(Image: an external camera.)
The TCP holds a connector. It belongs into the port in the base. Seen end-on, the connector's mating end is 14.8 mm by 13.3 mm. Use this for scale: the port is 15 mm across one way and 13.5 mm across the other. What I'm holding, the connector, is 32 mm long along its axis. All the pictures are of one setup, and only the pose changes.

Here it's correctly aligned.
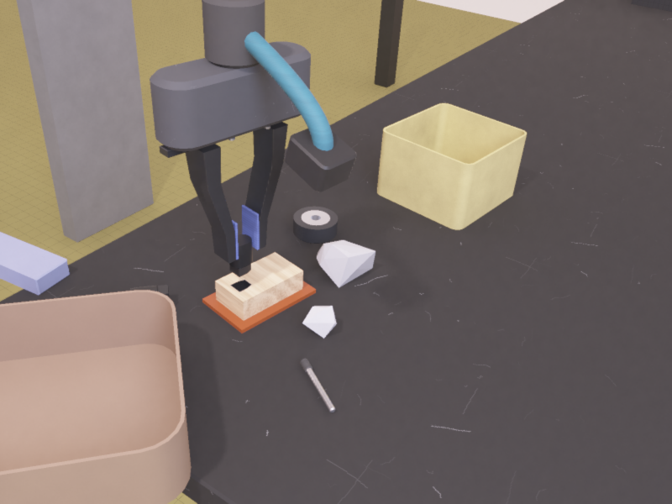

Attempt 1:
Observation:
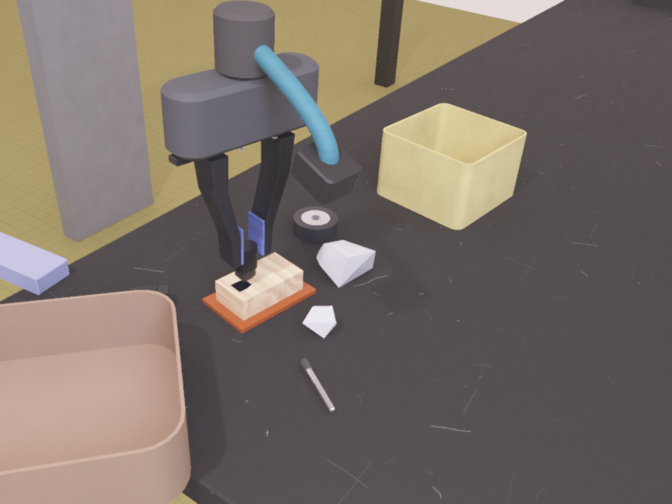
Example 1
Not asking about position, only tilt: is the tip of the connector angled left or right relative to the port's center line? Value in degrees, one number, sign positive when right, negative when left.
-1.2

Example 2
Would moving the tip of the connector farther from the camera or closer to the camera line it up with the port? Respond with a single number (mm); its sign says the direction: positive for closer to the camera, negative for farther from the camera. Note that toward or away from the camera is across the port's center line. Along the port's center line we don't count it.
6

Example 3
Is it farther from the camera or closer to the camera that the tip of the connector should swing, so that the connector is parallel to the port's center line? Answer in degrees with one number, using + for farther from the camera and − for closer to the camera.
-0.8

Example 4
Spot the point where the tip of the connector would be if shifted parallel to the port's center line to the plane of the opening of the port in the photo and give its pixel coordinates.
[246, 281]

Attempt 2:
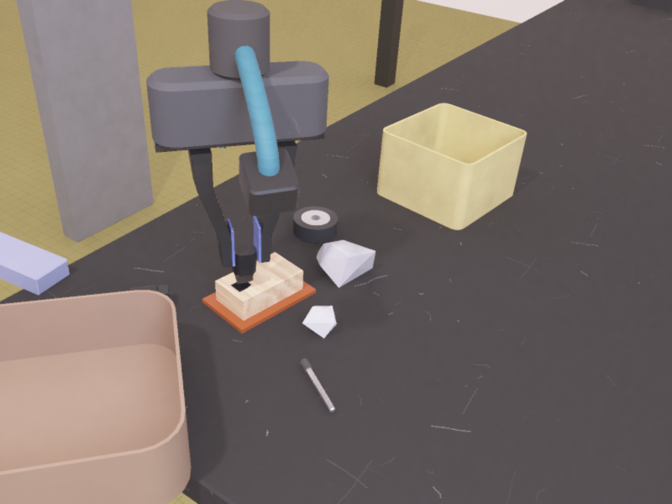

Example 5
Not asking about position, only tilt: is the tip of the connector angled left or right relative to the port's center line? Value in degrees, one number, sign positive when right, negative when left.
-2.7

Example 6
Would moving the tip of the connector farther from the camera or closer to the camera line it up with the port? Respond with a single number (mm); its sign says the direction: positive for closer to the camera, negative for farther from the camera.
0

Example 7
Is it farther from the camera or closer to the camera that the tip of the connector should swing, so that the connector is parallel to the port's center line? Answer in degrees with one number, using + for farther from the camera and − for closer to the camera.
-4.9

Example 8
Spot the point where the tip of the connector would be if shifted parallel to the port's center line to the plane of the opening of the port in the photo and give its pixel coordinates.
[244, 285]

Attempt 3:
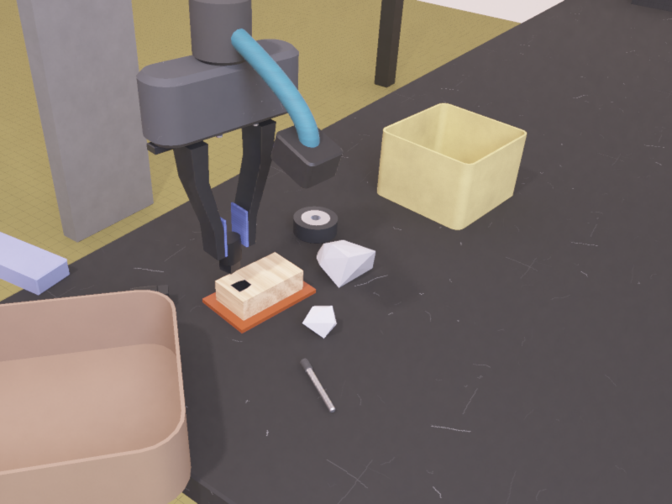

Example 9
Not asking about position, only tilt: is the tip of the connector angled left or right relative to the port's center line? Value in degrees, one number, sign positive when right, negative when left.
0.4

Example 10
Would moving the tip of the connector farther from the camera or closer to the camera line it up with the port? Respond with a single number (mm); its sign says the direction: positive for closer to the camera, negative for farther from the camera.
4

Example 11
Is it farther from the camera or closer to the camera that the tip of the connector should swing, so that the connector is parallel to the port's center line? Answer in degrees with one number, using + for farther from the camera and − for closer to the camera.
-0.8

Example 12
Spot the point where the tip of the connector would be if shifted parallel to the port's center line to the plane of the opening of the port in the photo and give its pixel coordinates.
[231, 283]

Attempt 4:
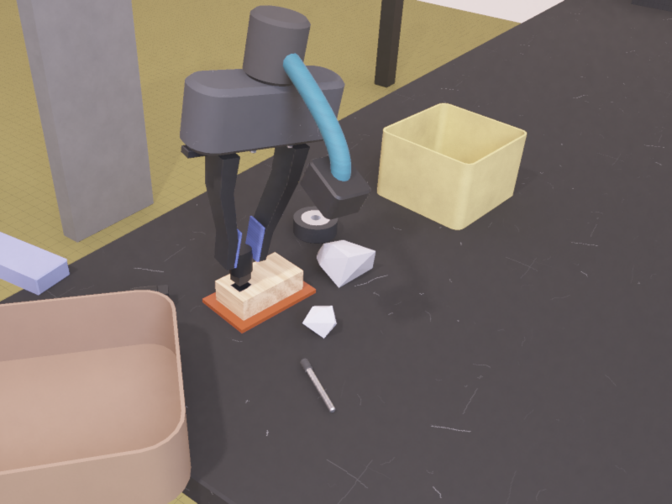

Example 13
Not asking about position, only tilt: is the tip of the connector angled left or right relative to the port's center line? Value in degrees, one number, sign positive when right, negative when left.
0.0

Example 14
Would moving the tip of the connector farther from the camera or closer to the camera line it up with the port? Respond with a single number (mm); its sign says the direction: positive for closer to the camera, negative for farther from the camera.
0

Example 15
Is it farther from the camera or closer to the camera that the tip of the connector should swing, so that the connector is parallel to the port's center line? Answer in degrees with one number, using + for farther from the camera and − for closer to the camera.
0.0

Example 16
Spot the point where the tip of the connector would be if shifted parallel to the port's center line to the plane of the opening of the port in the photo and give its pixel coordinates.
[241, 285]

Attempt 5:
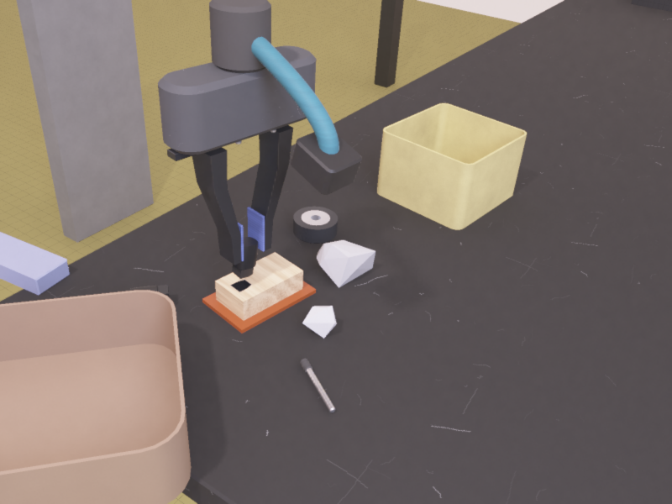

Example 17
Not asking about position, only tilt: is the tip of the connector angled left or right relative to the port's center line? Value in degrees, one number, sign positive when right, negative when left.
-7.1

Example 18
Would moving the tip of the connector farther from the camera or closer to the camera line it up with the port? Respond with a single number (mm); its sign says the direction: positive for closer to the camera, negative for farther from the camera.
2

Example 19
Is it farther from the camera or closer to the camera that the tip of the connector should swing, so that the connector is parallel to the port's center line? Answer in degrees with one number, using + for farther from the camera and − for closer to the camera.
5.1

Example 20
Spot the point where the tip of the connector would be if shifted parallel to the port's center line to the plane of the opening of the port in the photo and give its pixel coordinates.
[243, 284]

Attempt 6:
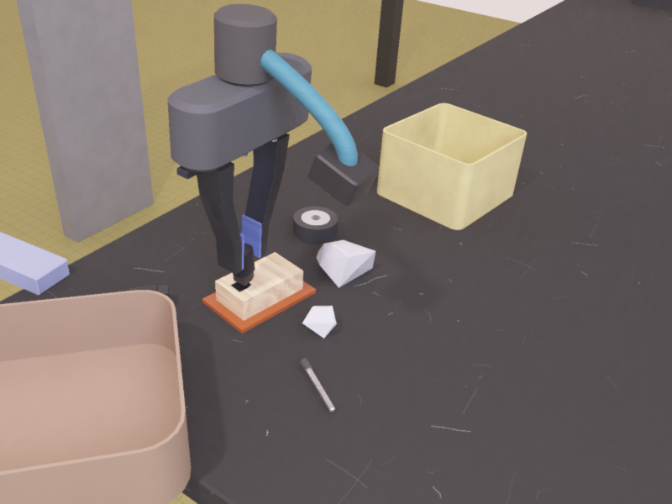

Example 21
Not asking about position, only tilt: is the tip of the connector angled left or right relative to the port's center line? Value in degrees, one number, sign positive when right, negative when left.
3.3

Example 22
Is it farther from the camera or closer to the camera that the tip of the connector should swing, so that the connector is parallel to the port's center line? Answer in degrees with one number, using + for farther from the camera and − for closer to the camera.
-2.7

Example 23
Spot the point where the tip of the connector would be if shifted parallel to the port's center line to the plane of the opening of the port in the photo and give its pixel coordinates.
[244, 285]

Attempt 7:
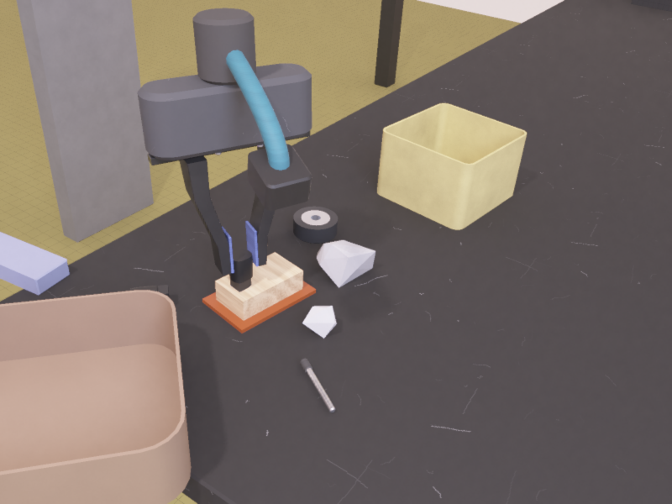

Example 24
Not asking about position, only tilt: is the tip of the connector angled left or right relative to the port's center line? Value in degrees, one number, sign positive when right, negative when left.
0.0

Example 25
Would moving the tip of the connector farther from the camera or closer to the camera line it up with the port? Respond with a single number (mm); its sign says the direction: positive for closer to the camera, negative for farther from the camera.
0

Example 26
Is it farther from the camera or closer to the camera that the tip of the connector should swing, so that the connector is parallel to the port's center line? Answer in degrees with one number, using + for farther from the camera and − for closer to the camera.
0.0

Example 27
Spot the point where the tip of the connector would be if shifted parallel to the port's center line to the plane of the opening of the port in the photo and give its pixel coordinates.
[241, 285]
